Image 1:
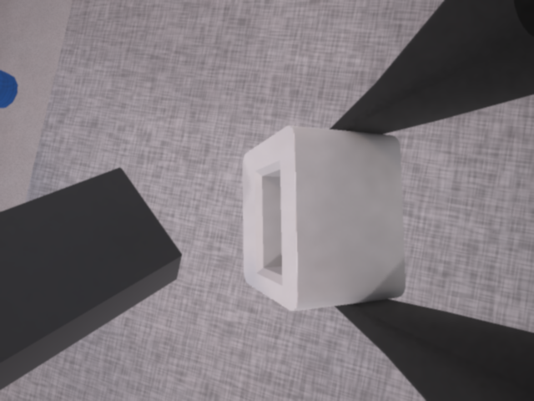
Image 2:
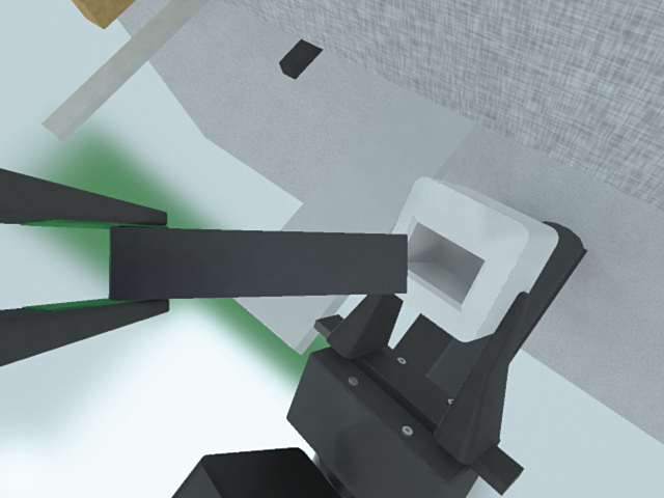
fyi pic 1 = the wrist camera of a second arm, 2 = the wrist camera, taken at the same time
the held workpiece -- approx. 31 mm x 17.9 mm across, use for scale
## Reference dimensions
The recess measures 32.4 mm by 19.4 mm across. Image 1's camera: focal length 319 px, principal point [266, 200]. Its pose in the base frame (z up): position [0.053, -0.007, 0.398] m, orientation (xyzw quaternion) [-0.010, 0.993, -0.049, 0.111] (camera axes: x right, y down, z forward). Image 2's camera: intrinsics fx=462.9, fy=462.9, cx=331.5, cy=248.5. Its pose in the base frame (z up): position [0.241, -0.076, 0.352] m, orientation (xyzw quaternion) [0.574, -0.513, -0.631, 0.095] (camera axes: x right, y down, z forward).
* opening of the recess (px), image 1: [267, 221]
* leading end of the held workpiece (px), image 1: [150, 224]
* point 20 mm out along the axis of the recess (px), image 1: [205, 223]
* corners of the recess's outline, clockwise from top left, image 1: [256, 176], [277, 167], [279, 277], [258, 268]
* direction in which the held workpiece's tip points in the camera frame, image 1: [0.73, -0.42, 0.54]
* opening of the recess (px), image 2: [436, 261]
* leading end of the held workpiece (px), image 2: [385, 262]
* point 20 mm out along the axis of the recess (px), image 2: [409, 262]
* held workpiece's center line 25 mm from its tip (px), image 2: [314, 262]
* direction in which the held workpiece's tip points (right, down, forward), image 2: [0.94, 0.01, 0.34]
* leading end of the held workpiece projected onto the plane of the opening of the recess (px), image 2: [436, 261]
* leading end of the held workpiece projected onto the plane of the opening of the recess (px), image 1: [266, 222]
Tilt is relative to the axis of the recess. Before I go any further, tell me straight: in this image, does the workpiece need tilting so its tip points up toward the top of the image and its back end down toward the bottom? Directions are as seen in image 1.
No
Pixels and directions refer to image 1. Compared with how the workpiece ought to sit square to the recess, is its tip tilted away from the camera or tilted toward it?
Away from the camera
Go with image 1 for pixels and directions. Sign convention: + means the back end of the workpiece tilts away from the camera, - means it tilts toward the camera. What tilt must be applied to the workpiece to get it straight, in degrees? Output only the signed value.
+14
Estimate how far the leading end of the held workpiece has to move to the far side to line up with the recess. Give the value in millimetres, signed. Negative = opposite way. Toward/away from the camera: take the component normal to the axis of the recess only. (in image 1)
-0.3
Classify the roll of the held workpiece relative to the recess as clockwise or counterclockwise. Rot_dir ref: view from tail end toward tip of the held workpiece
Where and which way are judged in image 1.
counterclockwise
